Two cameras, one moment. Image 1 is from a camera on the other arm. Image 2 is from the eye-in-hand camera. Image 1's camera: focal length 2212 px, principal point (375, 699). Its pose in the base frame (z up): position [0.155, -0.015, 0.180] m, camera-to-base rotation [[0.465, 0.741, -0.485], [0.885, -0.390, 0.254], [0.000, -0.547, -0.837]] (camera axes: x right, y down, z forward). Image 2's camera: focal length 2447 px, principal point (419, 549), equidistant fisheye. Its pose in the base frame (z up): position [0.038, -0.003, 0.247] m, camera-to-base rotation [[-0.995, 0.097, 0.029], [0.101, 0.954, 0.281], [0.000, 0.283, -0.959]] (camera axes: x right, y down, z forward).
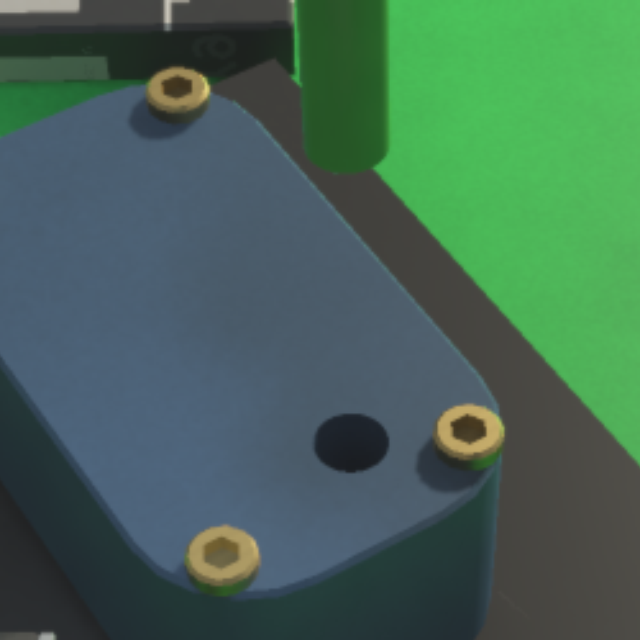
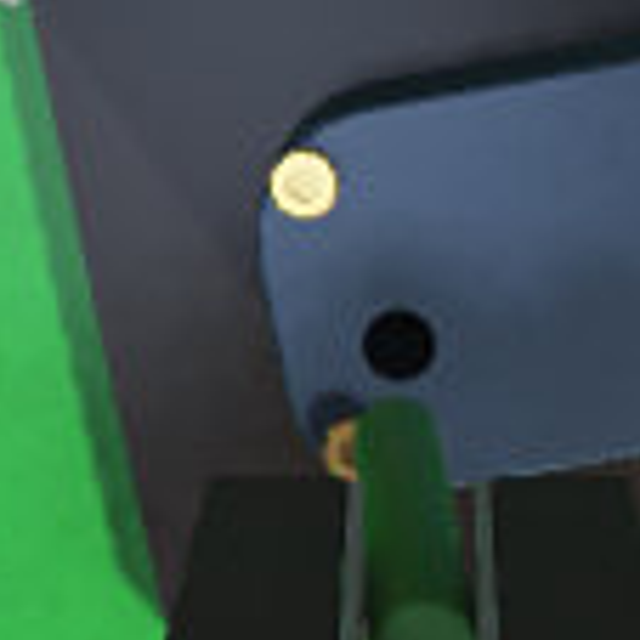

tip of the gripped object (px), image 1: (346, 147)
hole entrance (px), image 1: (351, 442)
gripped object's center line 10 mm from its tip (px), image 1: (343, 36)
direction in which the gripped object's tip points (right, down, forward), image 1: [0.01, 0.58, 0.82]
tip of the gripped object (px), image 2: (395, 435)
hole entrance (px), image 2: (399, 345)
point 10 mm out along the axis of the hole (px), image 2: (398, 369)
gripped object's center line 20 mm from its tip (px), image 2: (404, 505)
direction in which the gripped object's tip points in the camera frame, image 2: [-0.04, -0.28, 0.96]
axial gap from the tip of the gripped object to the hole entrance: 34.1 mm
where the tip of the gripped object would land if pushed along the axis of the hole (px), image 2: (399, 345)
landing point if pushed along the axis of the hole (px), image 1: (351, 442)
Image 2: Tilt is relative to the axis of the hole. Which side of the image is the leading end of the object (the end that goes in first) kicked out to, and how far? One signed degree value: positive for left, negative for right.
2°
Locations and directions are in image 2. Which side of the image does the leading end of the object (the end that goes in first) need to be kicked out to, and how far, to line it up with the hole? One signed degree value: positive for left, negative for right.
-2°
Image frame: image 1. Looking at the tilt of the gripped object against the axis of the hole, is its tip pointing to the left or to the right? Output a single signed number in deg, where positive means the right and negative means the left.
1
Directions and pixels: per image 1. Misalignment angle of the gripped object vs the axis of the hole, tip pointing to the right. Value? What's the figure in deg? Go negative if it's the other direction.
1
